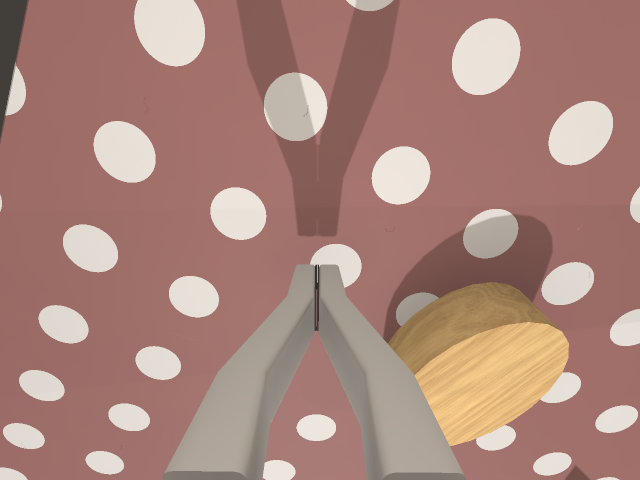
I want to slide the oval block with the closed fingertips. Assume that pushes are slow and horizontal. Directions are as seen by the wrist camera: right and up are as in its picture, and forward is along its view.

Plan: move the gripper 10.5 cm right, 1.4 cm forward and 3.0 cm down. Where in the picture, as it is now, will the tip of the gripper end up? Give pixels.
(518, 337)

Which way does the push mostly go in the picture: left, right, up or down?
right

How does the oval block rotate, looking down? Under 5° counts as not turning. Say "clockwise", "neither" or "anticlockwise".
clockwise
